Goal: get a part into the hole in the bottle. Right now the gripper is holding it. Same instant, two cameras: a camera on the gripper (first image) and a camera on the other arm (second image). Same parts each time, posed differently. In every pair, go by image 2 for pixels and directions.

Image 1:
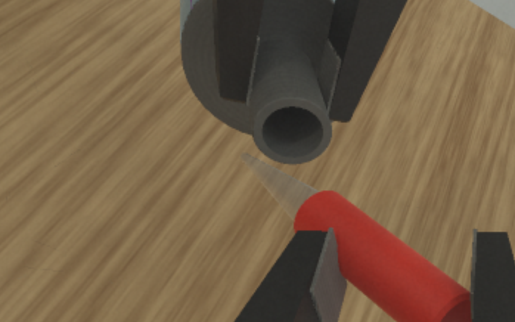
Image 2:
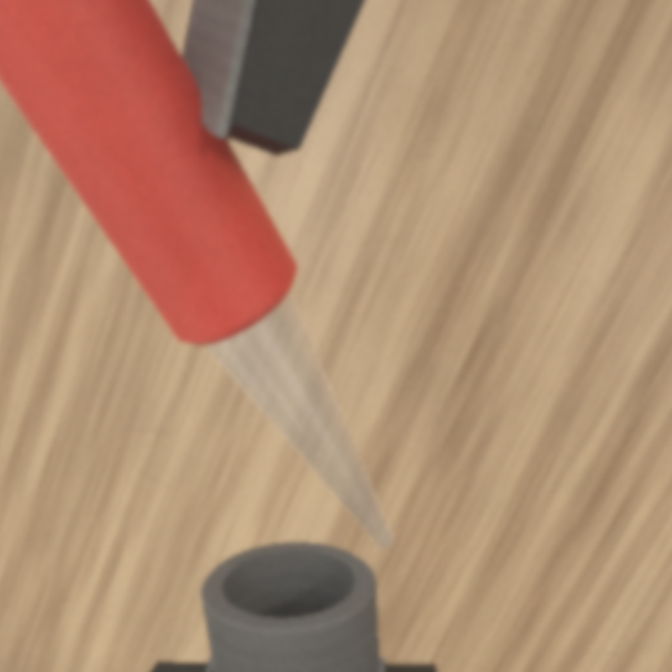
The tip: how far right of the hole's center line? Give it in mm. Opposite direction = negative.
12.2
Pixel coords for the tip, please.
(386, 541)

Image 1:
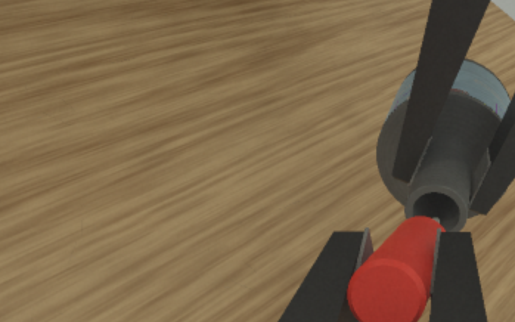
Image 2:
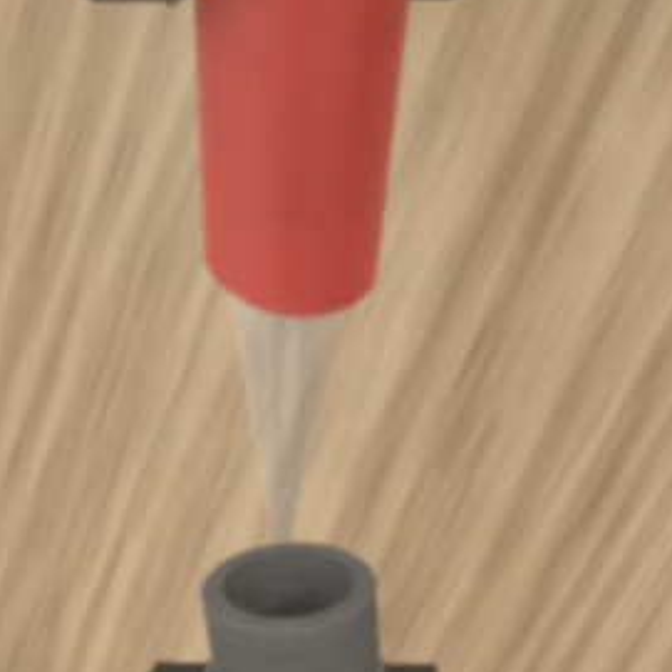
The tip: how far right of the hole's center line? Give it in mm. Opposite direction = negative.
-0.3
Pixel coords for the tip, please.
(281, 536)

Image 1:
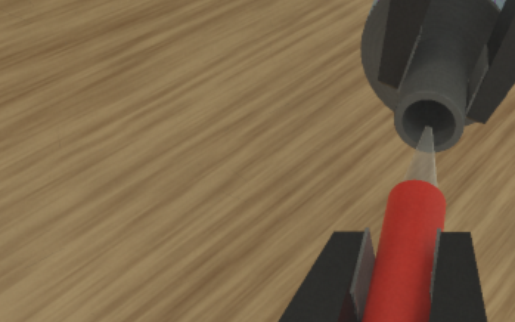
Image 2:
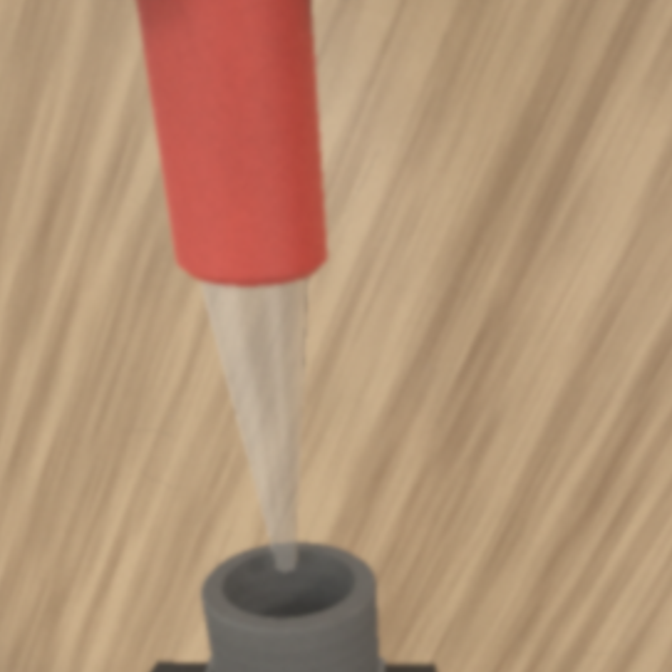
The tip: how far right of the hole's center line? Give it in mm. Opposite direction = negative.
-0.1
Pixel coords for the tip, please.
(286, 566)
